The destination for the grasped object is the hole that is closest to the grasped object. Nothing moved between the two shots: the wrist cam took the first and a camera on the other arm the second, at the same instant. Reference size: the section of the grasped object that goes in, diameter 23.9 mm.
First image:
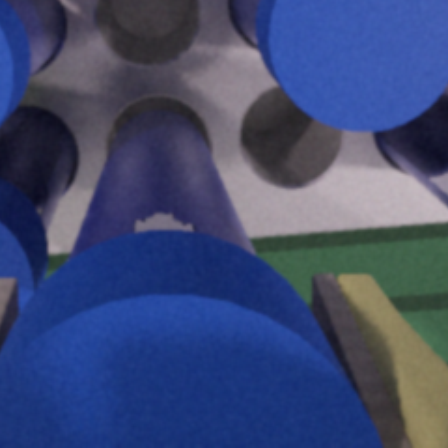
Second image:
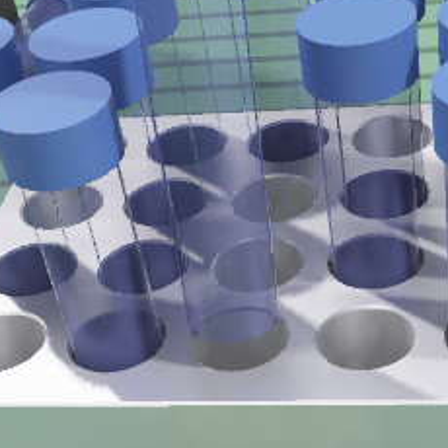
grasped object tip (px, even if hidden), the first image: [158, 159]
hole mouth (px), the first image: [158, 147]
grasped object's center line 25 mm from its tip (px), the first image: [159, 182]
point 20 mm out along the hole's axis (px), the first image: [158, 172]
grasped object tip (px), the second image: [234, 320]
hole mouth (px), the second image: [239, 338]
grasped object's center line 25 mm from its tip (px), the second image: [221, 232]
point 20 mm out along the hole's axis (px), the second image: [227, 275]
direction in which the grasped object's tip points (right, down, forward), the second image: [0.09, 0.77, 0.63]
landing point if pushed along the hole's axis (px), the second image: [238, 340]
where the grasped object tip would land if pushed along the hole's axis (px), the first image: [158, 151]
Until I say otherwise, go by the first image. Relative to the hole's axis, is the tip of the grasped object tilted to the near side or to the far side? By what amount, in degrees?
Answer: 6 degrees to the far side
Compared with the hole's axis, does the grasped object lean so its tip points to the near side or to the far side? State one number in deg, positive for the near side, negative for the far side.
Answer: -6
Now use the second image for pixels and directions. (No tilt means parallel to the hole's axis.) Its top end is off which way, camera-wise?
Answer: Away from the camera.
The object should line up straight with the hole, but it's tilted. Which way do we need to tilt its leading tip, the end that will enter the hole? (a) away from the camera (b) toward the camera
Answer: a
